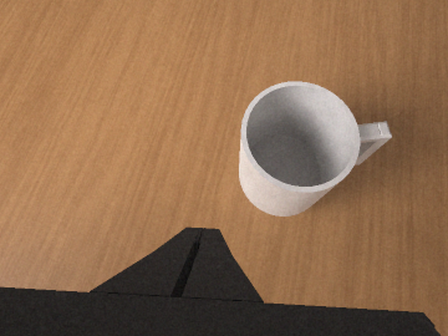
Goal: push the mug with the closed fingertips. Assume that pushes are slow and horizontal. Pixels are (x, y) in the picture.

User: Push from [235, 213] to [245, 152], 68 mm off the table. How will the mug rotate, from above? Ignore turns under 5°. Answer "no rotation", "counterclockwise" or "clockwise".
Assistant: clockwise
